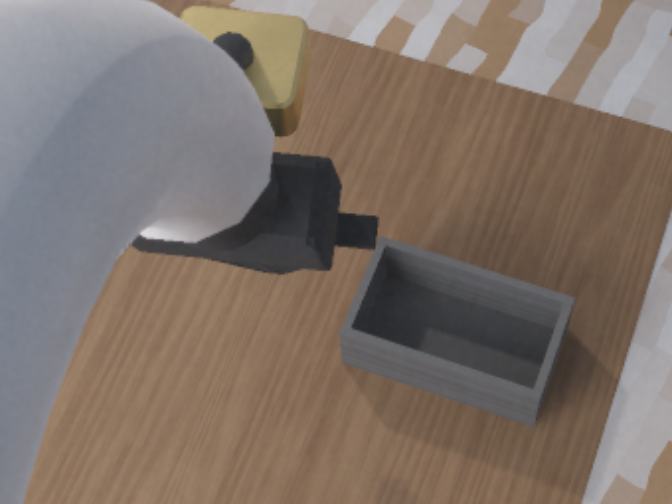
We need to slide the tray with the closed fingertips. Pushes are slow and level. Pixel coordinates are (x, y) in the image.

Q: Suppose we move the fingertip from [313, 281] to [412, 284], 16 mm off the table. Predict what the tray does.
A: It slides, and turns clockwise by about 5° (seen from above).
